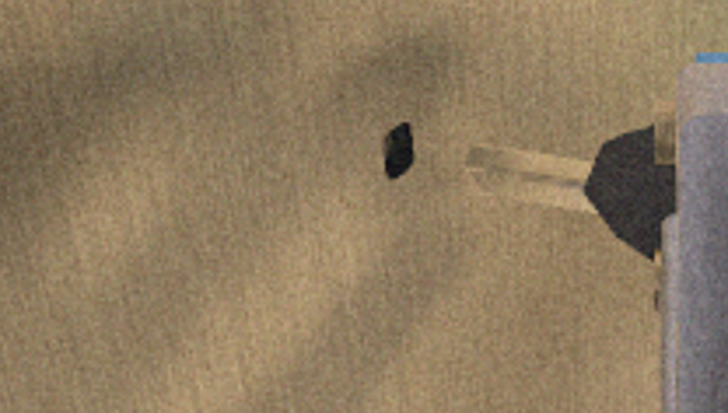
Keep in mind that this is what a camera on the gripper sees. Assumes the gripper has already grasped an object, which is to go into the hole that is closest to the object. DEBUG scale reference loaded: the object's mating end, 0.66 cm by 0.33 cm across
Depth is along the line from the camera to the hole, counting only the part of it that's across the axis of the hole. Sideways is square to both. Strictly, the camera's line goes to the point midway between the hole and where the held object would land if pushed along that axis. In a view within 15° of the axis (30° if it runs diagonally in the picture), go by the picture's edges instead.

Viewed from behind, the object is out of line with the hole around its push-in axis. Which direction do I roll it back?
Clockwise
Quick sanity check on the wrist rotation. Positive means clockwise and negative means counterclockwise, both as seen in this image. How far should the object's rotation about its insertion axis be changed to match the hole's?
24°
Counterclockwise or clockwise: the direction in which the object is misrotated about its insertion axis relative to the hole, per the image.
counterclockwise
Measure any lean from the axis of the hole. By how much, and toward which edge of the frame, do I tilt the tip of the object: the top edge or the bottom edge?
19° toward the top edge
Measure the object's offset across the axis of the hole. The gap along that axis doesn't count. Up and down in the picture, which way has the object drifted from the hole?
Up
